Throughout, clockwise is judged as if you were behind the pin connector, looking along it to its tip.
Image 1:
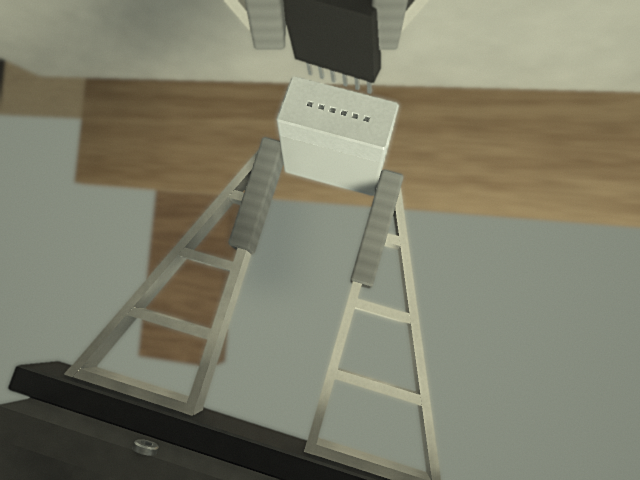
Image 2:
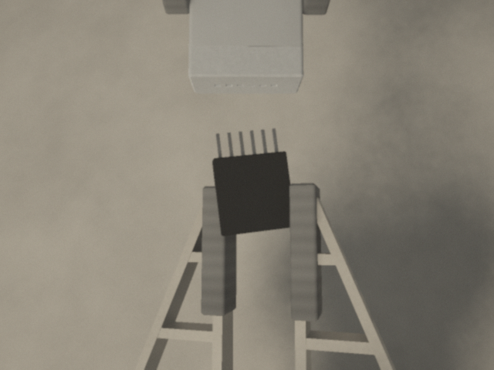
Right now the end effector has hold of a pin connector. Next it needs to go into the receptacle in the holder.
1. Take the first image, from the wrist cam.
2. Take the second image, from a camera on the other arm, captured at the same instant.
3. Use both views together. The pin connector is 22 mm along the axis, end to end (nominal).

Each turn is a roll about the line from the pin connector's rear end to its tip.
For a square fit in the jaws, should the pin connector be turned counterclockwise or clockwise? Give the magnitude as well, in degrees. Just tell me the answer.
counterclockwise, 24 degrees
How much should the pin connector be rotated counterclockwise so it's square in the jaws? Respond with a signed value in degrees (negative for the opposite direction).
24
